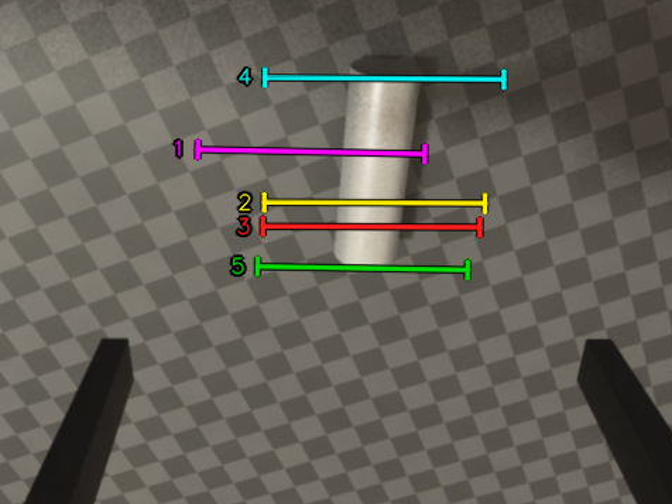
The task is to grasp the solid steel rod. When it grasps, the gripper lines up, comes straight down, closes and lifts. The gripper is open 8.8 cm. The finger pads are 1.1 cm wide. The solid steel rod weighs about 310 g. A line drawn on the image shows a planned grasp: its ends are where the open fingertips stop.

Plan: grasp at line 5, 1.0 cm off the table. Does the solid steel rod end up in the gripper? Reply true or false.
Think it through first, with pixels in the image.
Open fingertips: (257, 266) and (467, 269)
Way in: clear.
Between the pads: nothing. They close 0.4 cm to the side of it.
Answer: false
